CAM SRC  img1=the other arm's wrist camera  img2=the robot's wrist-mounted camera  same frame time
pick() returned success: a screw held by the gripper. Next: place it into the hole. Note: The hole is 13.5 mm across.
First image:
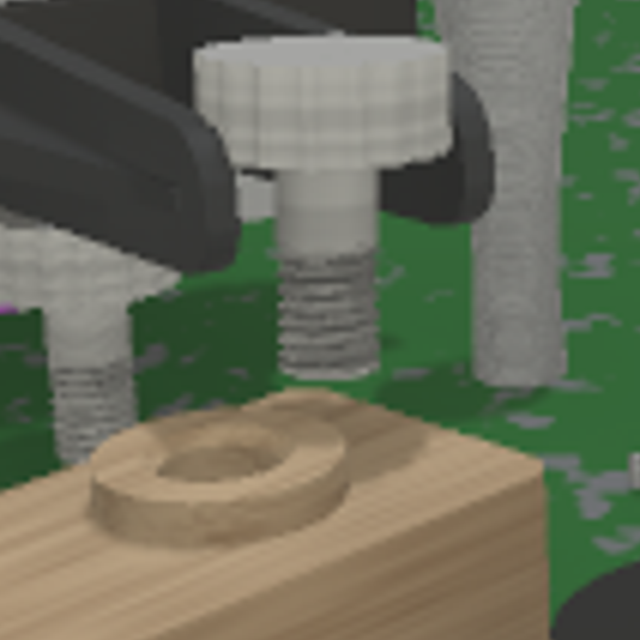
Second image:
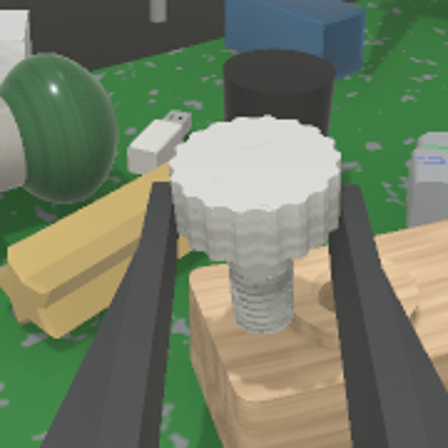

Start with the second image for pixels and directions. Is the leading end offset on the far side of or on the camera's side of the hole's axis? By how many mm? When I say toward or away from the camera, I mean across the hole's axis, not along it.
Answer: 12.9 mm to the camera's side
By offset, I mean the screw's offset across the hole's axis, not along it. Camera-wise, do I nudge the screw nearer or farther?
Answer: farther
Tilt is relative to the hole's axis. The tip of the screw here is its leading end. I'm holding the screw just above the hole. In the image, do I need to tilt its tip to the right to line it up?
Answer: No
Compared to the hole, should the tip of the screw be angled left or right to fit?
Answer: Left.
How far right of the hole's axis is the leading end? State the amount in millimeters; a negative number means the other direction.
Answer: -17.0
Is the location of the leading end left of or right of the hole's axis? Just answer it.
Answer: Left
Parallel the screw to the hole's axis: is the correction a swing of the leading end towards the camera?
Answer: Yes
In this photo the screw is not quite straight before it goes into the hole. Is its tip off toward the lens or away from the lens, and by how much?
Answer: Away from the lens, 5°
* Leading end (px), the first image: (329, 368)
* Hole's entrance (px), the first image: (217, 453)
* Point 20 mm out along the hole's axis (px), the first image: (203, 278)
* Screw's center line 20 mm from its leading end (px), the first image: (325, 197)
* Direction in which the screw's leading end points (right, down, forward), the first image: [0.01, 0.98, 0.18]
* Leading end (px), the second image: (263, 314)
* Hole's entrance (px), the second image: (351, 290)
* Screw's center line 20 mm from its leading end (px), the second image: (259, 237)
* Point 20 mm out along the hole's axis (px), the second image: (360, 212)
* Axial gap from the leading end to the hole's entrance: 2.8 mm
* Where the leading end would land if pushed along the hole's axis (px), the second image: (263, 324)
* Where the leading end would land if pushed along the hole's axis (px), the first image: (330, 391)
